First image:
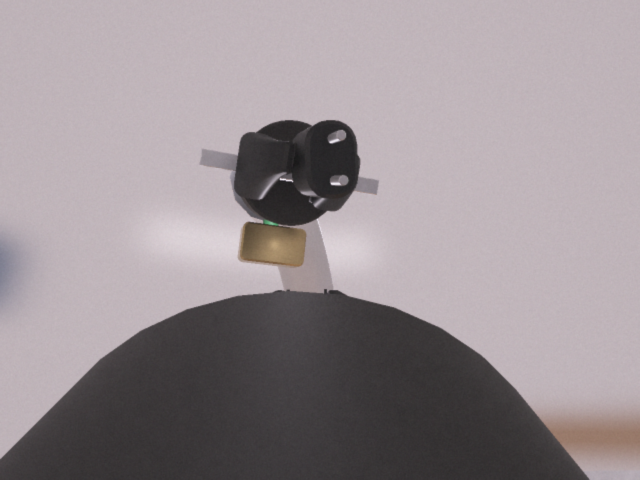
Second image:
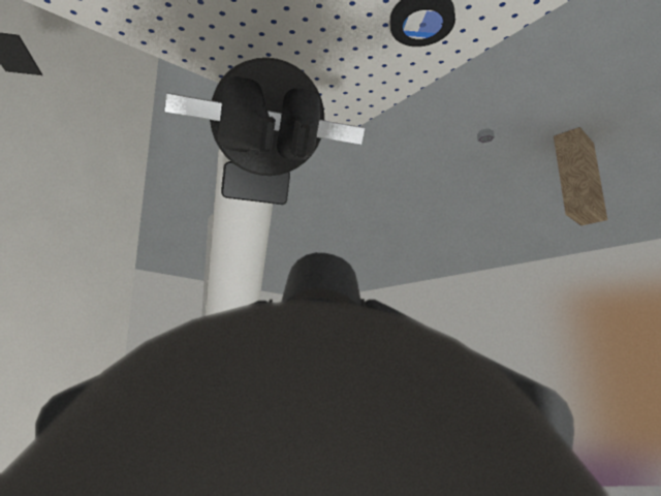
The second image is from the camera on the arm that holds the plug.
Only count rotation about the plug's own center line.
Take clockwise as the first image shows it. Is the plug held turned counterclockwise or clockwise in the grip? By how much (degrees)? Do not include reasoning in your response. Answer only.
Counterclockwise, 13°
